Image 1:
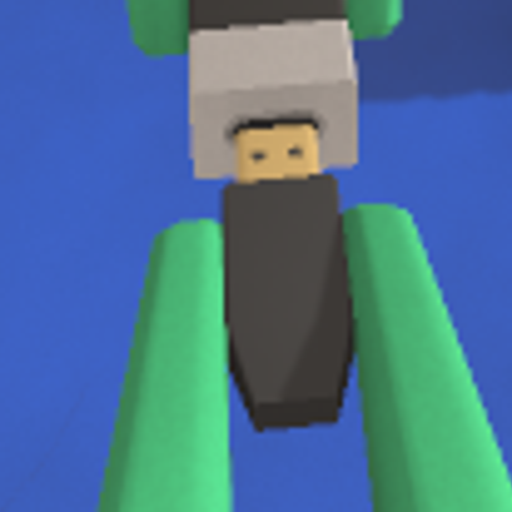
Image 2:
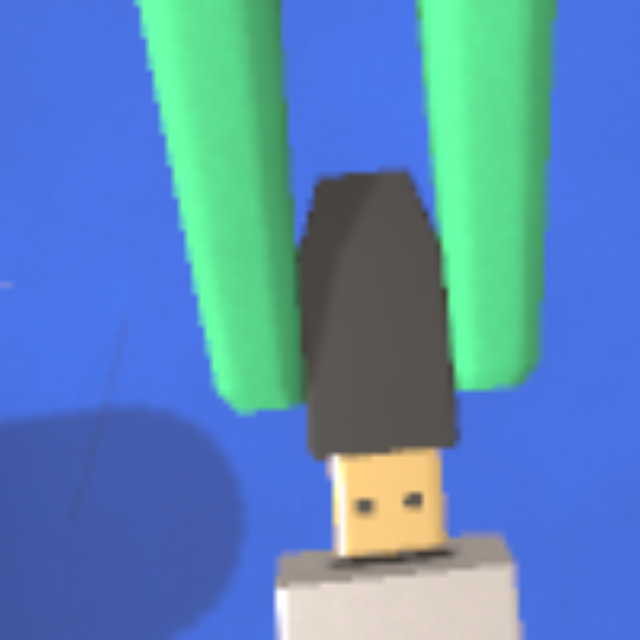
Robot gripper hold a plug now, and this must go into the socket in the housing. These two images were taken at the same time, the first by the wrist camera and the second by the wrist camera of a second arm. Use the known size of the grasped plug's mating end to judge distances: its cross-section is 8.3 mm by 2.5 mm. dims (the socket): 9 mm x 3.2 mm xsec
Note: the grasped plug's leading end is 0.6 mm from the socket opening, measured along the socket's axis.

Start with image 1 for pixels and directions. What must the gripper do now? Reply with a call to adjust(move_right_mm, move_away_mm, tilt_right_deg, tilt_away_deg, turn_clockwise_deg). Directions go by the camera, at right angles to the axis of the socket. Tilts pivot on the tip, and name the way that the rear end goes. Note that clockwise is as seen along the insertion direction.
adjust(0.0, 0.0, 0, 0, 0)
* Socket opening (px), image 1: (274, 130)
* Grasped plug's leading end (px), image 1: (275, 135)
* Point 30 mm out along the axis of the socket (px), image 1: (298, 442)
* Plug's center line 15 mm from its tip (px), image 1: (285, 275)
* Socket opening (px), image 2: (392, 558)
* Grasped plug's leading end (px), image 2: (392, 549)
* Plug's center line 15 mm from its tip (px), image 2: (375, 336)
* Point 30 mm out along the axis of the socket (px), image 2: (360, 143)
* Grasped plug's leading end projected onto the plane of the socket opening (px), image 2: (392, 558)
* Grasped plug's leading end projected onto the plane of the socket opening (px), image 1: (274, 130)
